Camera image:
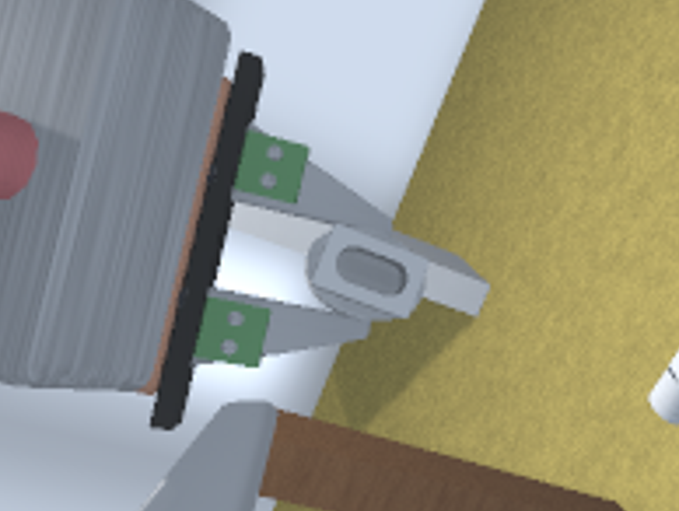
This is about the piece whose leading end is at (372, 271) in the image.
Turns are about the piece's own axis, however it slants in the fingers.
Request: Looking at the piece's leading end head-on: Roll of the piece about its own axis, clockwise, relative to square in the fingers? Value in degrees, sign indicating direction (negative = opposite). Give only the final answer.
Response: 8

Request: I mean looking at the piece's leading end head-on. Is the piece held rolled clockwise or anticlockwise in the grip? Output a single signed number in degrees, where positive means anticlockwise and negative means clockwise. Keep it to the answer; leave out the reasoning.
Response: -8

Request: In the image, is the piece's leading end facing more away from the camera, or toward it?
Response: Toward

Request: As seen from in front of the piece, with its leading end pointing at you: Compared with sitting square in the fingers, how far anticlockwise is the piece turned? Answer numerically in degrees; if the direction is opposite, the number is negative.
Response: -8
